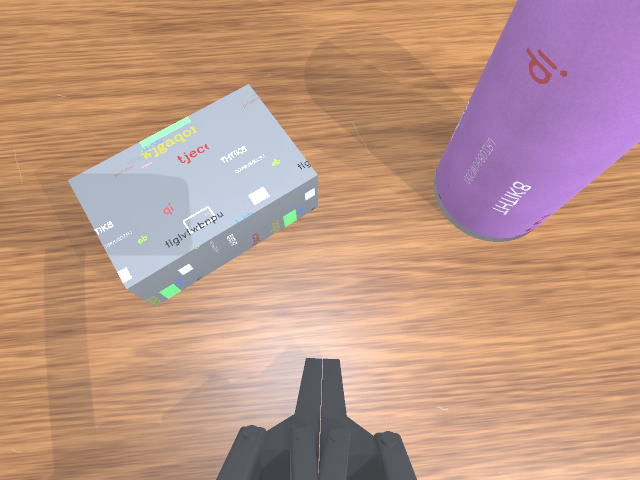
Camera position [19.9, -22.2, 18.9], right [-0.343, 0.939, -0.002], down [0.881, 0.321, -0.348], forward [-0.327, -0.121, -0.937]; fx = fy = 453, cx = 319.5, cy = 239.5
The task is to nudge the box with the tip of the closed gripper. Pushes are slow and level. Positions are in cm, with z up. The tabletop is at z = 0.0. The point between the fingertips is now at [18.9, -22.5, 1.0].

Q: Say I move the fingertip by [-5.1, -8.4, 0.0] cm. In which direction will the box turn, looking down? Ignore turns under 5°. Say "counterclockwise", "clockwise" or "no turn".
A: clockwise

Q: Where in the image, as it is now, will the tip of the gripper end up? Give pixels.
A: [181, 198]

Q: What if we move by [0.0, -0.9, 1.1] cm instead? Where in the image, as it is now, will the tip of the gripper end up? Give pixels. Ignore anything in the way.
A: [298, 369]

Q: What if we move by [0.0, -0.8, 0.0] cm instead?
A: [302, 372]
